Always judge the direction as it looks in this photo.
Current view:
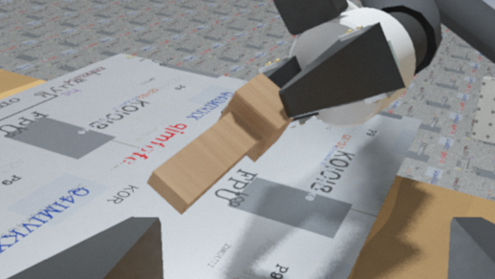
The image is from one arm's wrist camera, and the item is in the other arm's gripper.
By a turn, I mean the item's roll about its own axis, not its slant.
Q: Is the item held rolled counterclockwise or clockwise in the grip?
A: Counterclockwise
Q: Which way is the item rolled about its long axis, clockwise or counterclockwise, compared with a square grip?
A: Counterclockwise
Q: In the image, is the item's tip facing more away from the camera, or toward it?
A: Toward
